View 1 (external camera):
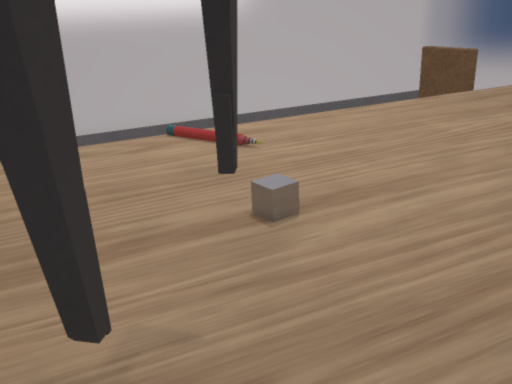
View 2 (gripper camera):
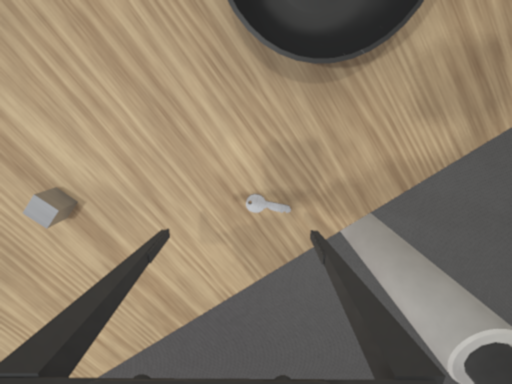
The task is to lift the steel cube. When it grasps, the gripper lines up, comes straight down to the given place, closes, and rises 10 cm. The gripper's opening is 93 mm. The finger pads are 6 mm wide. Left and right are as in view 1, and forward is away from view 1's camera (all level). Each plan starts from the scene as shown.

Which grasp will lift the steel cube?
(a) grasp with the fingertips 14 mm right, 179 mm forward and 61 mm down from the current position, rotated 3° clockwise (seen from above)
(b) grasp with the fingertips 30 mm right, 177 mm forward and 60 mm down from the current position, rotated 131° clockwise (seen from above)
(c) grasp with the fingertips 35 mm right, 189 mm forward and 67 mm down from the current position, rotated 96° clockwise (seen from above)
(b)

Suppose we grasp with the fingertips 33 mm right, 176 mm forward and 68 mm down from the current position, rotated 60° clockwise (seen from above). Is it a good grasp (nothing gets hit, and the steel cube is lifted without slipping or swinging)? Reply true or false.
true

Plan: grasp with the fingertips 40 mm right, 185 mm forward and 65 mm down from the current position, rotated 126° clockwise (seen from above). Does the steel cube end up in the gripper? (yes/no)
yes

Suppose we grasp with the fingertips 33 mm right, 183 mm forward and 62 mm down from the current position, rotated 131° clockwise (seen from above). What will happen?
It's held firmly, and lifts cleanly.

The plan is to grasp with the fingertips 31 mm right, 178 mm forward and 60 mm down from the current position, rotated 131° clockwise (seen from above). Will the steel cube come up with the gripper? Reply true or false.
true
